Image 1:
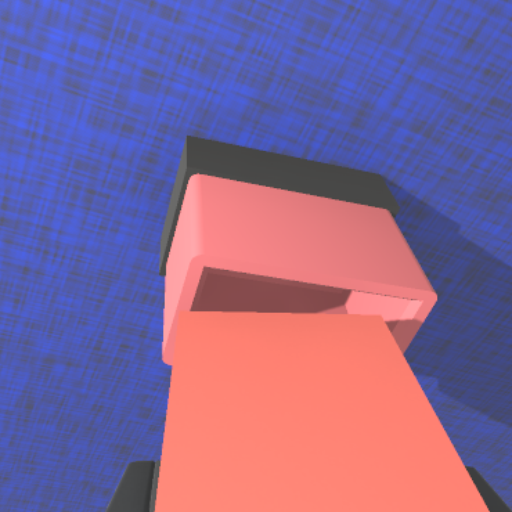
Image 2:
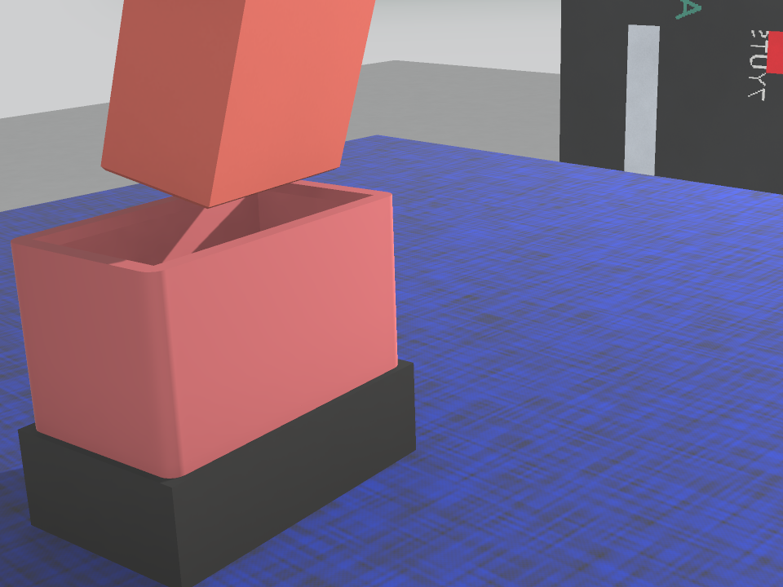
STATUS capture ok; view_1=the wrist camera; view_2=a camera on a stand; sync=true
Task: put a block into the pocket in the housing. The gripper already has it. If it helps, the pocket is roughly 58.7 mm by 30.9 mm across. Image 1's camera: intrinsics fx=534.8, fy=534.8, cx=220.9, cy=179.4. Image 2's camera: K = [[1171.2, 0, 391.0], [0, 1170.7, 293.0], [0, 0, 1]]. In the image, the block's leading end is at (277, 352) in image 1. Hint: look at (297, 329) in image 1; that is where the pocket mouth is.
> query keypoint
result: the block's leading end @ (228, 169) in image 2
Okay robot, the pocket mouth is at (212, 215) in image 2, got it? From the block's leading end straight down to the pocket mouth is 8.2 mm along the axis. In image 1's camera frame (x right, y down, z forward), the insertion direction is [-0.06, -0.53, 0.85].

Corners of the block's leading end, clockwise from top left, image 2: (105, 170), (246, 138), (334, 169), (207, 208)
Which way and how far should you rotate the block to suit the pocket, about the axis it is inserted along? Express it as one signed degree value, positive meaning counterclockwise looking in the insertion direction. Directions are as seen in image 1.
-12°
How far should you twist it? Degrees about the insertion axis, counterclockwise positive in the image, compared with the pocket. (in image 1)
-12
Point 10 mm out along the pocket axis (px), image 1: (303, 358)
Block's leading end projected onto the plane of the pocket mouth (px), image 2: (231, 208)
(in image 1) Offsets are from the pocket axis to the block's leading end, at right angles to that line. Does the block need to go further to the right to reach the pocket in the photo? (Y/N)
Y
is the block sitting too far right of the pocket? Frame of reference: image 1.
no
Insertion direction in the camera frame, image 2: [0.03, 0.95, 0.31]
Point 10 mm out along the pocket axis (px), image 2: (208, 167)
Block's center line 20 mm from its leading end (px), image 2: (245, 75)
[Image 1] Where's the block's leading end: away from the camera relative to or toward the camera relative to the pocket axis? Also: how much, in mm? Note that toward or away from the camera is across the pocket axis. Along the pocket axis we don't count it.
2 mm toward
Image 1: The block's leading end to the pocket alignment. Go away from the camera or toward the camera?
Away
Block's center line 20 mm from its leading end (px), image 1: (286, 404)
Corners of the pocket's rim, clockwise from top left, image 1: (209, 273), (413, 305), (370, 376), (183, 353)
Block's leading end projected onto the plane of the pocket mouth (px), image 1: (272, 329)
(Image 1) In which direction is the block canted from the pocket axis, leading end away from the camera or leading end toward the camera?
Away
